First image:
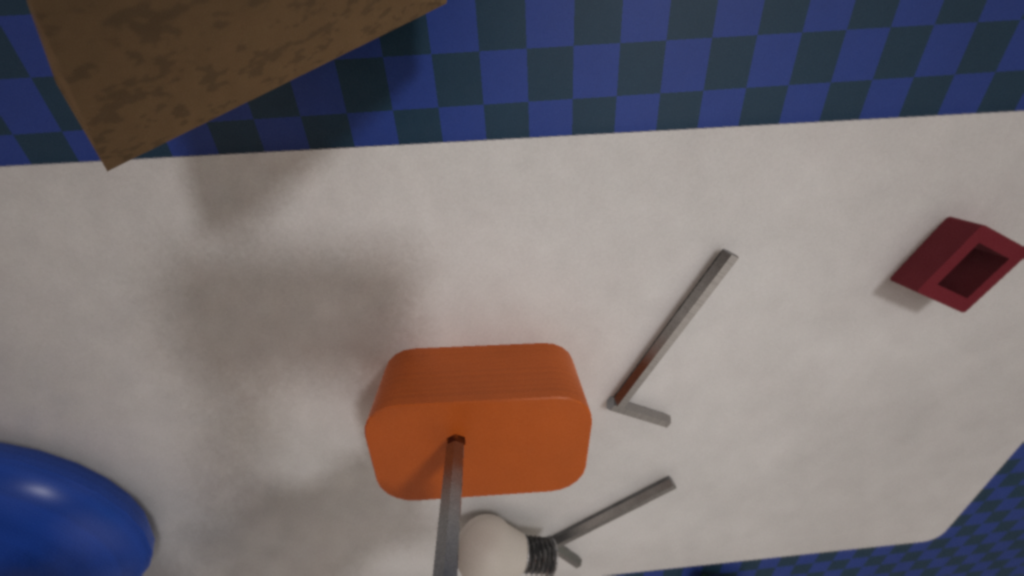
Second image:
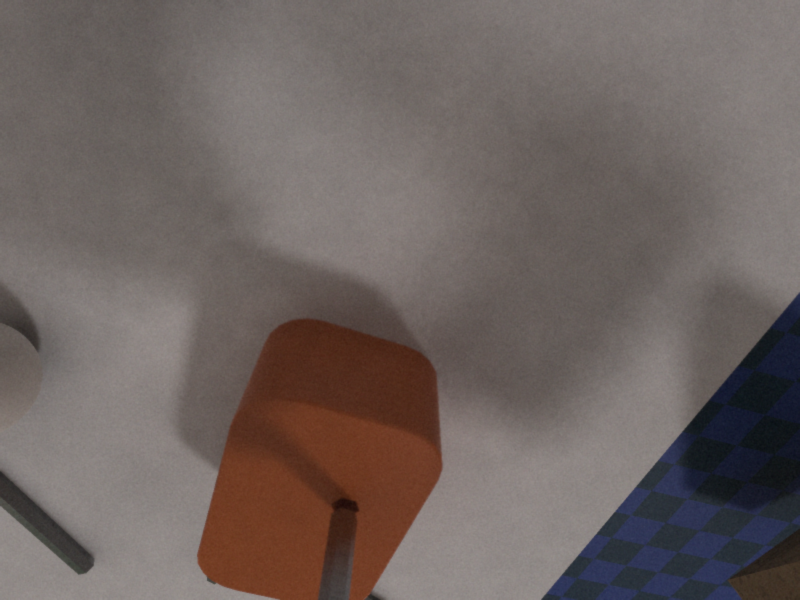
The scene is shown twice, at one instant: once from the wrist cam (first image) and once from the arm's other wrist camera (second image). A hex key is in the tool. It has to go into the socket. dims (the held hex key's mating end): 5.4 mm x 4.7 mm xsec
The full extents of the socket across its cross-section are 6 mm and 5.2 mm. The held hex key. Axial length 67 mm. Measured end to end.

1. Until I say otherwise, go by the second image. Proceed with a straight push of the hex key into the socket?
Yes. It's lined up and straight, so push it straight in.
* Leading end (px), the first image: (455, 446)
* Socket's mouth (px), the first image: (456, 441)
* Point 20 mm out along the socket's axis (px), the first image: (450, 511)
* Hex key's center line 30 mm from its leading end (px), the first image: (445, 568)
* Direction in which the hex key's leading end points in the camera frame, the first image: [-0.07, -0.46, 0.88]
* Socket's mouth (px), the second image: (345, 507)
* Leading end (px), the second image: (344, 515)
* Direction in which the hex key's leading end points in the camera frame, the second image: [0.02, -0.52, 0.85]
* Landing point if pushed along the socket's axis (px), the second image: (345, 507)
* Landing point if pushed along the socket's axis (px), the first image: (455, 441)
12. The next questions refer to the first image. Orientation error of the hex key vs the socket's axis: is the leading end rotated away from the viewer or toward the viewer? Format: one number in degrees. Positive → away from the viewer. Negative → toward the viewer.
0
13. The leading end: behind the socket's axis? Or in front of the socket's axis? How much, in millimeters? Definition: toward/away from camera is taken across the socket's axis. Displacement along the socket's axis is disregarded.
In front, 0.1 mm
